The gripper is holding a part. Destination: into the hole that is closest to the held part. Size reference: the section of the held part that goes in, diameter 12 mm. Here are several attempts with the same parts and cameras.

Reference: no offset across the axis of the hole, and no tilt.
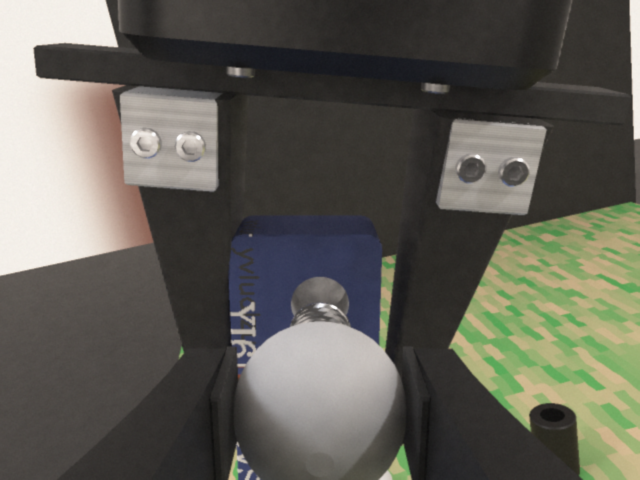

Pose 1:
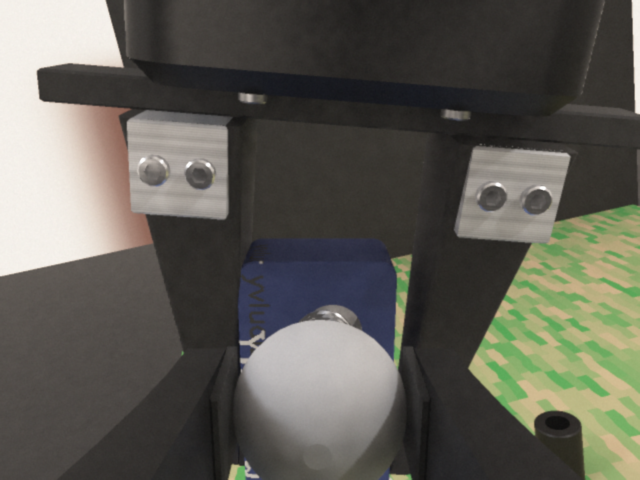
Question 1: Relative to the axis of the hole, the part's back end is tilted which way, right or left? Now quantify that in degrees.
1.3 deg left
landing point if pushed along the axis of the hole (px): (323, 321)
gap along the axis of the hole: 7.9 mm

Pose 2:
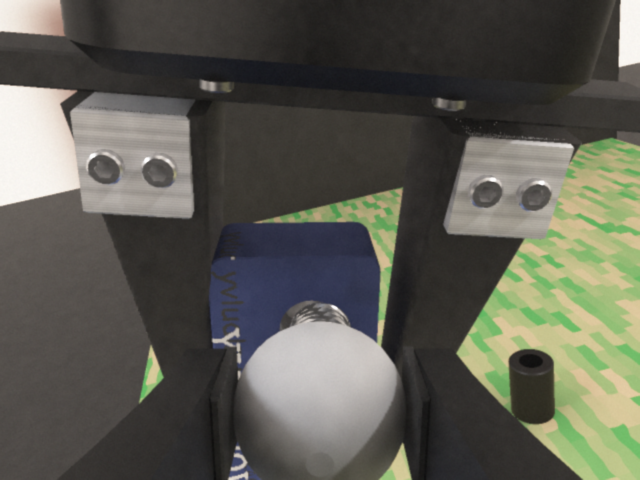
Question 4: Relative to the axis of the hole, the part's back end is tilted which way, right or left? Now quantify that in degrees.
1.9 deg left
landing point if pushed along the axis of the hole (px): (319, 326)
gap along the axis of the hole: 1.4 mm

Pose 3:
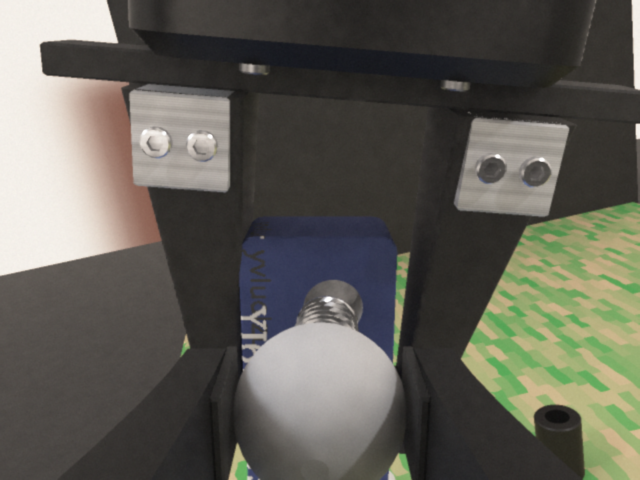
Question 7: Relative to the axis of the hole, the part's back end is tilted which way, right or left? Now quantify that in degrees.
3.1 deg left
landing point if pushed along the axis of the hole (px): (326, 303)
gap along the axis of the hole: 9.9 mm

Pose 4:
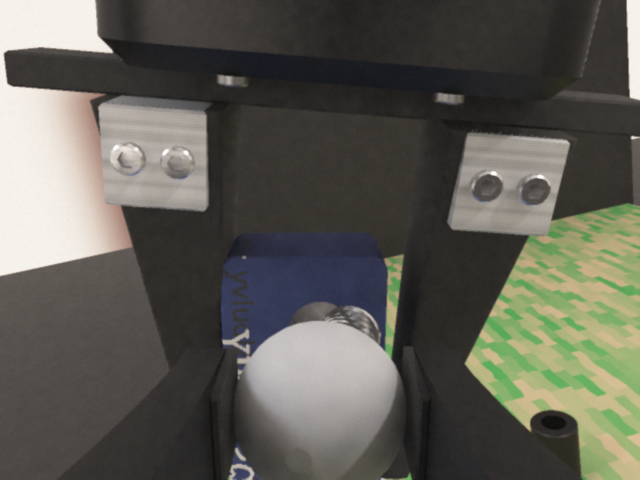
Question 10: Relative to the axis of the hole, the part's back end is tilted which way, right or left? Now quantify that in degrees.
12.7 deg left
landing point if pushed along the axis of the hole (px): (349, 326)
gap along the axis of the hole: 3.3 mm

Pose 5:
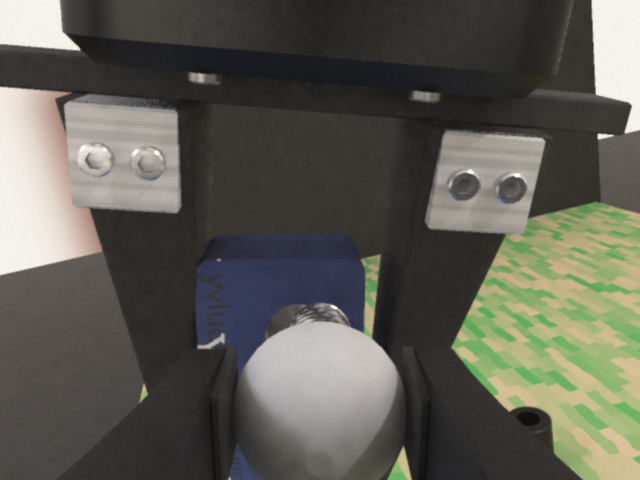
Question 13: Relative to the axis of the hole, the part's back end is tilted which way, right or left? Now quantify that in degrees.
3.2 deg left
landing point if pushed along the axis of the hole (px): (319, 327)
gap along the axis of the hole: 1.0 mm

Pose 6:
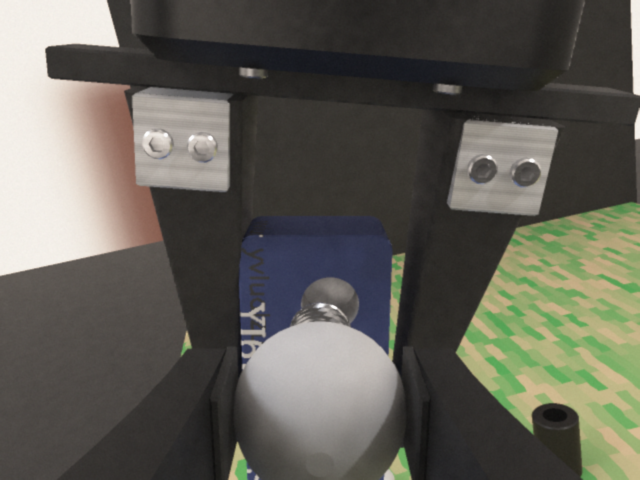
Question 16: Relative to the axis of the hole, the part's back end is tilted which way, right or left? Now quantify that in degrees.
0.0 deg
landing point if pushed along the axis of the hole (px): (320, 304)
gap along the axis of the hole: 13.0 mm

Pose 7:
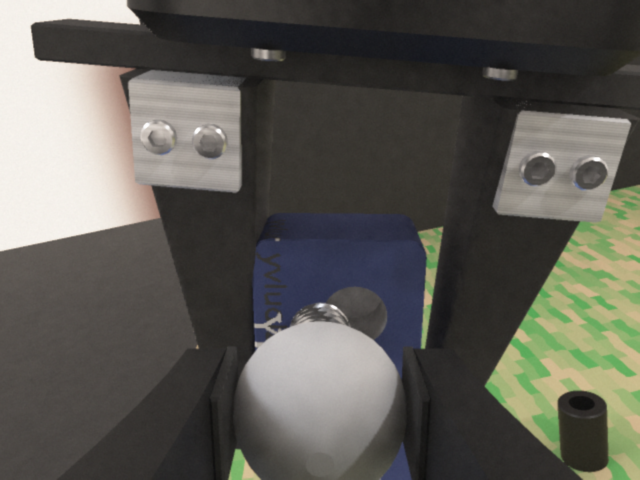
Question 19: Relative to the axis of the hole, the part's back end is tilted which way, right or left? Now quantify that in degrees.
2.2 deg right
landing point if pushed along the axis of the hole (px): (320, 328)
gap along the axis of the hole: 0.5 mm
